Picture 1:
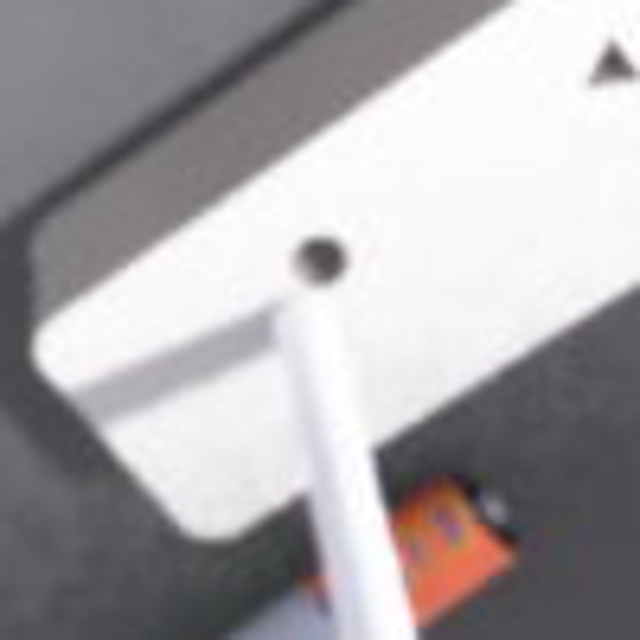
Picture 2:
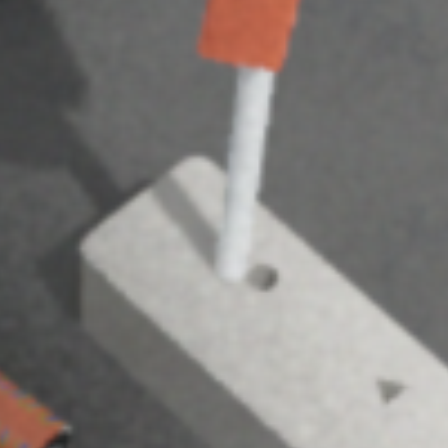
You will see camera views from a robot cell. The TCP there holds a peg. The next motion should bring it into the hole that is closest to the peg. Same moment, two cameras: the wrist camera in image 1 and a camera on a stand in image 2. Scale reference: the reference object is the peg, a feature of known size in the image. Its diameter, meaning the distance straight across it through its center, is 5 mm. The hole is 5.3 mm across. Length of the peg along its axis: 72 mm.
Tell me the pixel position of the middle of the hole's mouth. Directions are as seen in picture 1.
[319, 262]
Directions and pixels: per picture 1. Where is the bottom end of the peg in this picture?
[302, 321]
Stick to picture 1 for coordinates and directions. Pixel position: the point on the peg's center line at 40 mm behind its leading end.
[358, 563]
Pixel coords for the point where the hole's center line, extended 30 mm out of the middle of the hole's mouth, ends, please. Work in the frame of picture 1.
[361, 437]
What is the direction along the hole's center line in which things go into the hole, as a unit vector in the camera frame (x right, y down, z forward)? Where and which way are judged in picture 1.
[0.05, -0.47, 0.88]
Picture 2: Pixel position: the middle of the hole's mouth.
[262, 276]
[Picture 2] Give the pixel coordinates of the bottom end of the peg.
[230, 268]
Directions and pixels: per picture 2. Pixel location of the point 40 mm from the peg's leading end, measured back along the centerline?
[250, 114]
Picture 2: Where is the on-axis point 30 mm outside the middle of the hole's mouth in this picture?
[274, 165]
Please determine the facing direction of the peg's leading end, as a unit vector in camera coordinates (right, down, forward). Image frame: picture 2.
[0.01, 0.38, 0.93]
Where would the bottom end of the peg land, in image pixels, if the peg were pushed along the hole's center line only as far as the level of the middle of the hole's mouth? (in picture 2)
[230, 272]
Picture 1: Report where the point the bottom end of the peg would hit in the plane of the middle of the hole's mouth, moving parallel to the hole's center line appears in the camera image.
[301, 315]
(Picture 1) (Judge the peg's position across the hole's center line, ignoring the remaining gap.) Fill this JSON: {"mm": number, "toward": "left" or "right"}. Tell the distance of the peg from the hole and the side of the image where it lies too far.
{"mm": 2.6, "toward": "left"}
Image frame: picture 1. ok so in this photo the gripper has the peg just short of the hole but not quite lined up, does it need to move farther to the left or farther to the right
farther to the right
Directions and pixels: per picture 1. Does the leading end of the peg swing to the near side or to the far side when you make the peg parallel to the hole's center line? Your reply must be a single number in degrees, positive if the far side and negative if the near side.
-1.5
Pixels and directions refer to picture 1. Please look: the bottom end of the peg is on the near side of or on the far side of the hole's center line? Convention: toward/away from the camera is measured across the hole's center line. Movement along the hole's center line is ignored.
far side
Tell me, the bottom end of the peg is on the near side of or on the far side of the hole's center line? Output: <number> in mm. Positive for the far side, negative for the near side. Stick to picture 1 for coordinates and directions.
4.8
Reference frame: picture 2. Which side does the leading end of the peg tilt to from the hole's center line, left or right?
left
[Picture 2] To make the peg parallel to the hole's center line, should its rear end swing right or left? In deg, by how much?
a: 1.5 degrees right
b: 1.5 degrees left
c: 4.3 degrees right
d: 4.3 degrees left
b
